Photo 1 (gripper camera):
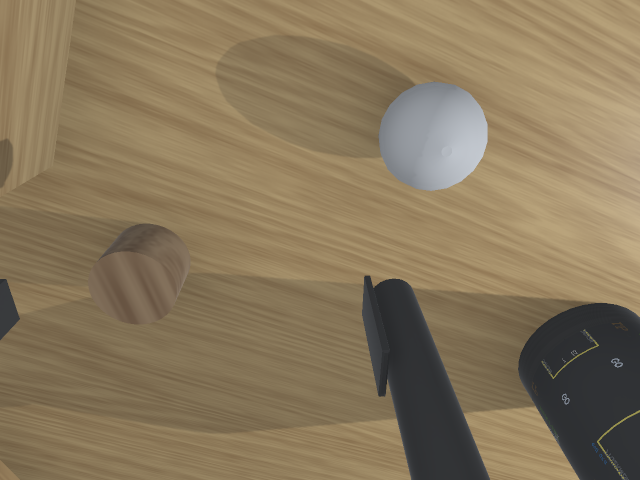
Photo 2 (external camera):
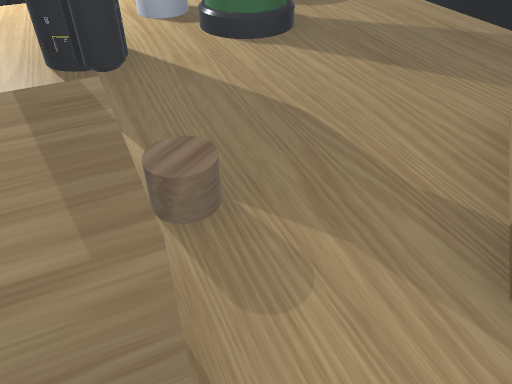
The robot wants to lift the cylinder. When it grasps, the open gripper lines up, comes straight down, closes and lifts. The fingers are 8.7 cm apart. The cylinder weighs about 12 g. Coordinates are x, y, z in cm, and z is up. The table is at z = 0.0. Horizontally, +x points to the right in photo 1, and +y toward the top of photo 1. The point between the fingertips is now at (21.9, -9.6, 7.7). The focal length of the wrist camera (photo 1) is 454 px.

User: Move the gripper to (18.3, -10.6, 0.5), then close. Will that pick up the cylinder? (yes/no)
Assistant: no
